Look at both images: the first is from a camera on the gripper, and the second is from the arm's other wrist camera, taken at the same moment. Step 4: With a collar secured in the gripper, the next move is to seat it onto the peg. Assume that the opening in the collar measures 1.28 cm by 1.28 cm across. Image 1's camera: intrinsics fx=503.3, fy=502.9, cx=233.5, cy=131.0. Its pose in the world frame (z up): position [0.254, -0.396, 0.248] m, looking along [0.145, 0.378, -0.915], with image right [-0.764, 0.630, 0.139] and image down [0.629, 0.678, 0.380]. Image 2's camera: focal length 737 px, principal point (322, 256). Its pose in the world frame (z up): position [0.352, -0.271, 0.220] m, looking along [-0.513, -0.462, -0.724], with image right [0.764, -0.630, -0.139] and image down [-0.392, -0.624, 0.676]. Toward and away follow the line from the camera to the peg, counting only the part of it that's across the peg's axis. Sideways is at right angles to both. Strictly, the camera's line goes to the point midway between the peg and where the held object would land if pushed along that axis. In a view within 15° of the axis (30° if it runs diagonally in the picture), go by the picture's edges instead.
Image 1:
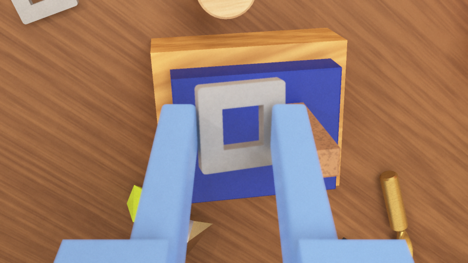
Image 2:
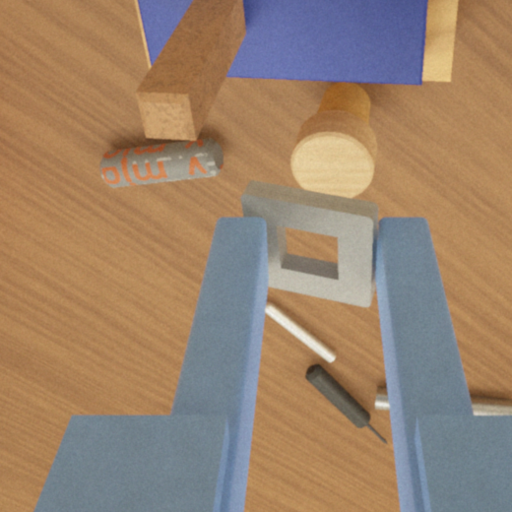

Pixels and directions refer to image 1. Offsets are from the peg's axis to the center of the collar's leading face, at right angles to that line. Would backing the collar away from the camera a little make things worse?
No

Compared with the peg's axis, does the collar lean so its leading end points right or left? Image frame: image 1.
left

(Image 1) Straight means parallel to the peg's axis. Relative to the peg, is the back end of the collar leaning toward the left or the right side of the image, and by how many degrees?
Toward the right side, 10 degrees

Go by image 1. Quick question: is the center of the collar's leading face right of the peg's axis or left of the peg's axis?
left

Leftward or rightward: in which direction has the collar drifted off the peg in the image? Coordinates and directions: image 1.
Leftward

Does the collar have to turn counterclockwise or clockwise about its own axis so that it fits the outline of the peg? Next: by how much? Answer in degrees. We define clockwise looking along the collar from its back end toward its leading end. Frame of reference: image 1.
1° counterclockwise

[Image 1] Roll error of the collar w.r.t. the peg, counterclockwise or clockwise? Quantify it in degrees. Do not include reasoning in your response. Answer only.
1° clockwise
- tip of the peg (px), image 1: (326, 165)
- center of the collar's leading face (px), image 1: (239, 123)
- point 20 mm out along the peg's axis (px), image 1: (345, 194)
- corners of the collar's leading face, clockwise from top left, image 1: (194, 84), (279, 76), (279, 158), (198, 169)
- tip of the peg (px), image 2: (164, 120)
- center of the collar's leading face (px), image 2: (314, 237)
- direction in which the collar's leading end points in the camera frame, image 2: [0.29, -0.71, 0.65]
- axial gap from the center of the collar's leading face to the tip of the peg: 0.0081 m
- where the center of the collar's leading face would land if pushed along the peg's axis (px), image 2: (320, 213)
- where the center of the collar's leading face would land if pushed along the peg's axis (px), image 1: (235, 114)

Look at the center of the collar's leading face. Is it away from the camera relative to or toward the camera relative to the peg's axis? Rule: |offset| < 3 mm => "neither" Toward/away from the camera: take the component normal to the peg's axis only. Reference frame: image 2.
away

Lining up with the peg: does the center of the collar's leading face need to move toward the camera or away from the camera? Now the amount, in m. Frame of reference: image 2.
0.0085 m toward
